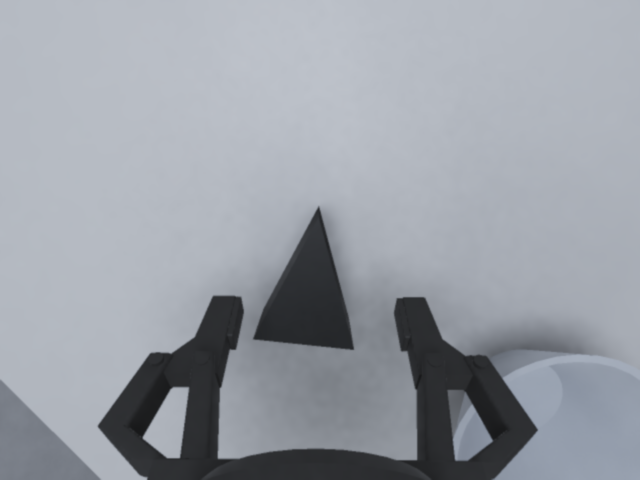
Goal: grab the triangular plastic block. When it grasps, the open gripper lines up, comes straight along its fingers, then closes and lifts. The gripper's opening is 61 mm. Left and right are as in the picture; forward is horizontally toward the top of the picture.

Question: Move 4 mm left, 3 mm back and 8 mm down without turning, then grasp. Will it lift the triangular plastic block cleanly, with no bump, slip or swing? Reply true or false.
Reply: false

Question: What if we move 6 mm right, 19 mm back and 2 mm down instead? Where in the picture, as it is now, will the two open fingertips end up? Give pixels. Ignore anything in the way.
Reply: (261, 342) and (406, 343)

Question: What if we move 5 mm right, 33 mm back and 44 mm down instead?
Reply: (272, 325) and (385, 326)

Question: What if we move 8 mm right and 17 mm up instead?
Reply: (254, 323) and (425, 325)

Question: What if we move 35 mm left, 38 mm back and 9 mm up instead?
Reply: (155, 400) and (306, 401)
